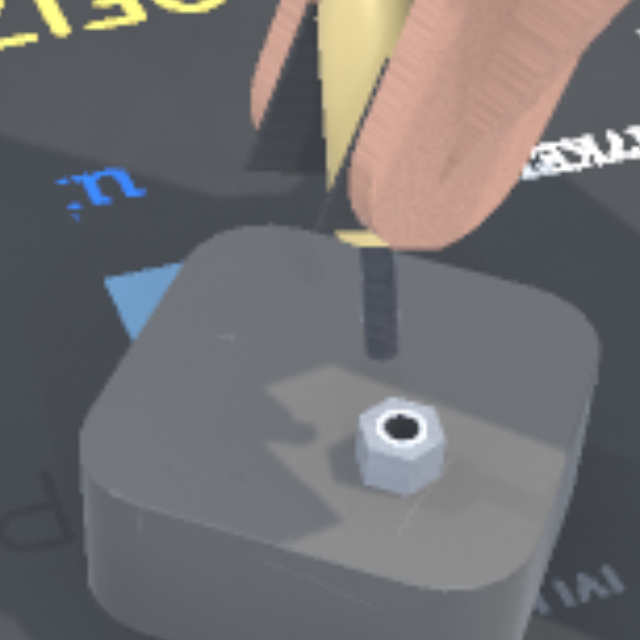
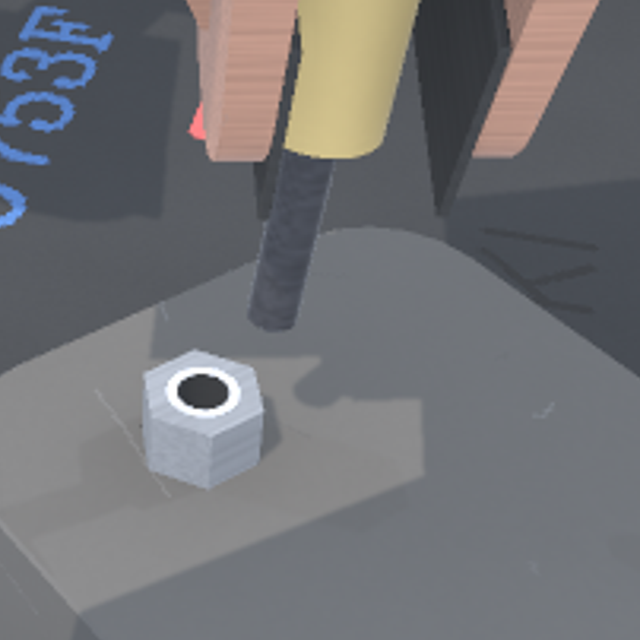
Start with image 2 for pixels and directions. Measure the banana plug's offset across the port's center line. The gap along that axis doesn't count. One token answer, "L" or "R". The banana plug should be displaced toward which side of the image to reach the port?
L
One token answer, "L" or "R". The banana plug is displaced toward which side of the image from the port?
R
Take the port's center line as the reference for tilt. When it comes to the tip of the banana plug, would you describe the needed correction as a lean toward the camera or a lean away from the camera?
Away
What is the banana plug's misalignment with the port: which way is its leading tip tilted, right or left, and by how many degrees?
Left, 6 degrees
